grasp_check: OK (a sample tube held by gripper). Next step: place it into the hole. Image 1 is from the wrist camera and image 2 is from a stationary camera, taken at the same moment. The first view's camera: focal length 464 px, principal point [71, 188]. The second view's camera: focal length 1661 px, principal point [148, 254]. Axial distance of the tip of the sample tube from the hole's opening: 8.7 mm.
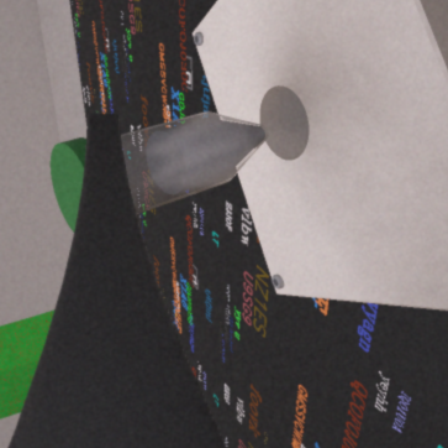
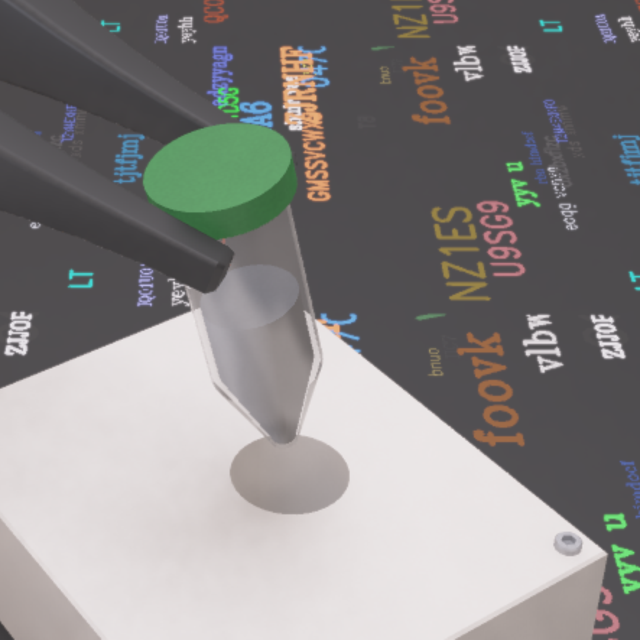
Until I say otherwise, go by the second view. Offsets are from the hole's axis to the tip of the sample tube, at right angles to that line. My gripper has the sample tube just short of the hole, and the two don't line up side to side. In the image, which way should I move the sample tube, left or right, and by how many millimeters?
Right, 1.3 mm
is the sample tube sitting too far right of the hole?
no
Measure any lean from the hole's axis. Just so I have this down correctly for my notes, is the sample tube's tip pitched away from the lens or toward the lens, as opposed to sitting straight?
Away
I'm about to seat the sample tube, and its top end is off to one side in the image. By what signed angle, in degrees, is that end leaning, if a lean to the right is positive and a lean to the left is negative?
-12°
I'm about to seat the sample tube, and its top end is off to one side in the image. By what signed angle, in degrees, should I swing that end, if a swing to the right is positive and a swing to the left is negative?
12°
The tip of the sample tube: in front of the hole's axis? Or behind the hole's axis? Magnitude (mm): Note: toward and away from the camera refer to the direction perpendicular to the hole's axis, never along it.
behind, 0.8 mm
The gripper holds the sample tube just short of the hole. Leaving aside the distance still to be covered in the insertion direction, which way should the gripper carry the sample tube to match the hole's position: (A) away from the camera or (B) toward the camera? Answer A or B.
B
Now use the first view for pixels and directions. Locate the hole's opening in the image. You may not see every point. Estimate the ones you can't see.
[282, 123]
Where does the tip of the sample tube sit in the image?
[261, 132]
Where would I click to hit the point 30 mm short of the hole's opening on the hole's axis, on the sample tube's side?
[200, 143]
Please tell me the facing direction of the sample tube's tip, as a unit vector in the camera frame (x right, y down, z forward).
[0.89, -0.27, 0.36]
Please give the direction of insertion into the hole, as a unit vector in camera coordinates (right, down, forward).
[0.96, -0.24, 0.16]
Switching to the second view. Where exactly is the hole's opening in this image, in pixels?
[289, 473]
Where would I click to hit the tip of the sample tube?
[284, 438]
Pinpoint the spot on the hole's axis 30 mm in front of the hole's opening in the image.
[294, 360]
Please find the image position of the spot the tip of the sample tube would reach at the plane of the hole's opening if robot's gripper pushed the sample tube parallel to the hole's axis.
[283, 470]
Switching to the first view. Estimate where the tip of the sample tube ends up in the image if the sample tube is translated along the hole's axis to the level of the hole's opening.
[284, 127]
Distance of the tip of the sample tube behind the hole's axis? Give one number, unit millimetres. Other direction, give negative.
-0.7
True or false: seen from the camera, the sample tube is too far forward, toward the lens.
True
